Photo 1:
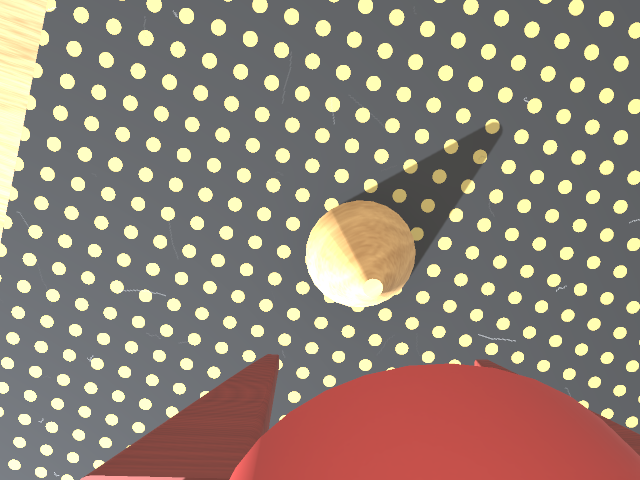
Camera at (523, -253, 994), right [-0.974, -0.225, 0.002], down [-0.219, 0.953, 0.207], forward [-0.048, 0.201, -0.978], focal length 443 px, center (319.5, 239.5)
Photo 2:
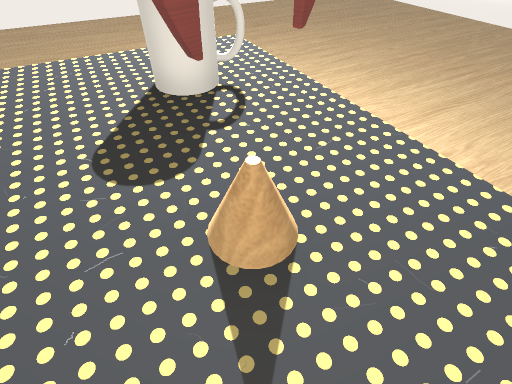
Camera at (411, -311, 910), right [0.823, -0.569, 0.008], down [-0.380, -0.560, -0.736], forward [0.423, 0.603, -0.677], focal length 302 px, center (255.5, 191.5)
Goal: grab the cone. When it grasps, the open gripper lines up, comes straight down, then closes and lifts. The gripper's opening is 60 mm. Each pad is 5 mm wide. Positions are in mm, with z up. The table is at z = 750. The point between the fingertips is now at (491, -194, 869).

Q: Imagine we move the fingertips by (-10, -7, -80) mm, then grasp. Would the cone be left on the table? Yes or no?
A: No

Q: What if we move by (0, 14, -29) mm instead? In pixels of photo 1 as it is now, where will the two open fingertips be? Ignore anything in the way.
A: (278, 358) and (436, 362)

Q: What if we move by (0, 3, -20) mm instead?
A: (282, 342) and (452, 346)

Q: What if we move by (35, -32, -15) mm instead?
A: (197, 227) and (383, 232)
